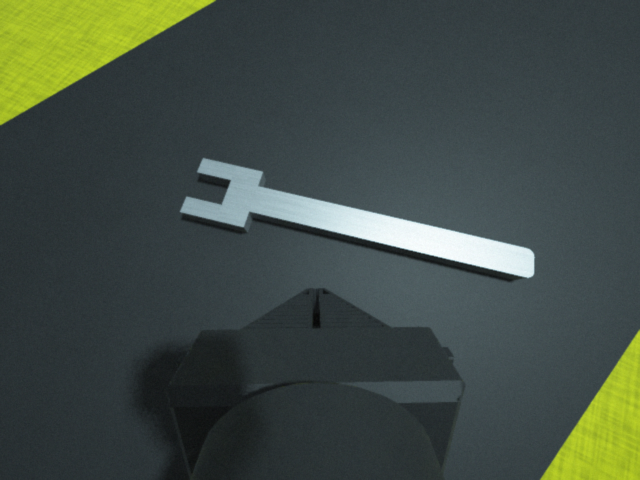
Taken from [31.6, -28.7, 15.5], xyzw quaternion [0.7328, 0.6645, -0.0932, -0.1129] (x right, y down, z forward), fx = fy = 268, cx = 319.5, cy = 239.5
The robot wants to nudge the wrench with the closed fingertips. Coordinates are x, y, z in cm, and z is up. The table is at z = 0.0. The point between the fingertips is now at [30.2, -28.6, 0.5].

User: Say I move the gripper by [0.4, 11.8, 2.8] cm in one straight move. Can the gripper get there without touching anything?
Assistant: Yes.

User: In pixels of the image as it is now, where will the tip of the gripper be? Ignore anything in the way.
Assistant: [569, 272]

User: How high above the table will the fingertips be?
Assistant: 3.3 cm

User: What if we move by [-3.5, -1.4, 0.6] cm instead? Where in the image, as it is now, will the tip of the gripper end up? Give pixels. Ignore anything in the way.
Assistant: [285, 233]
